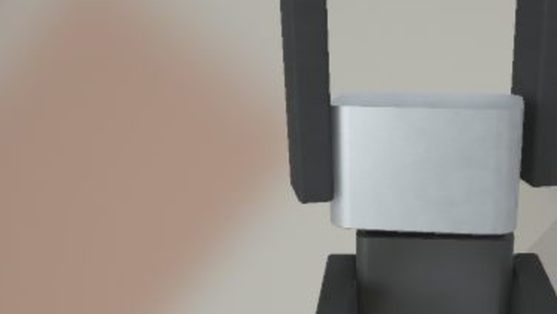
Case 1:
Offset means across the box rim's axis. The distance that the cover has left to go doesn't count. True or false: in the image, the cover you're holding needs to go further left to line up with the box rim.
False

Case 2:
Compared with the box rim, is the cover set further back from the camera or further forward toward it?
Further forward

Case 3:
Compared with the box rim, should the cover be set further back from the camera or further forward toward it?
Further back

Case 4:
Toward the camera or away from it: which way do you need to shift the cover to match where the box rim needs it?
Away
